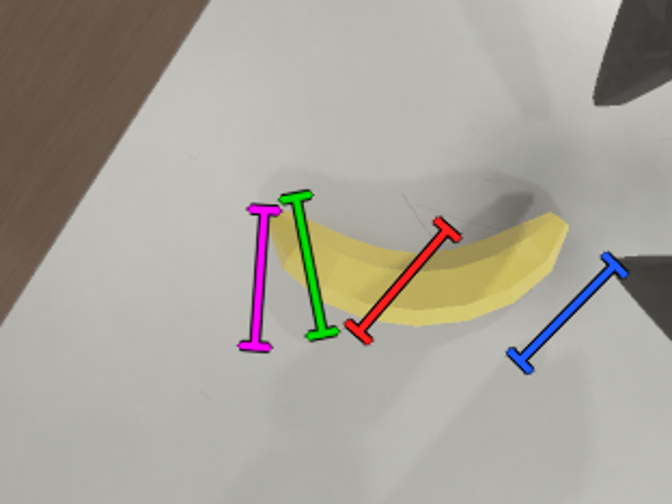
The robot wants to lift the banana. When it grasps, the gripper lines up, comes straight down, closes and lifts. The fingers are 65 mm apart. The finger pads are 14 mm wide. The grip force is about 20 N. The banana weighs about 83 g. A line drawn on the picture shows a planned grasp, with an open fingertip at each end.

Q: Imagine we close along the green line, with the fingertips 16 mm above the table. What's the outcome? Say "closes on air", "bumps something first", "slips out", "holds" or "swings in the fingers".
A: slips out
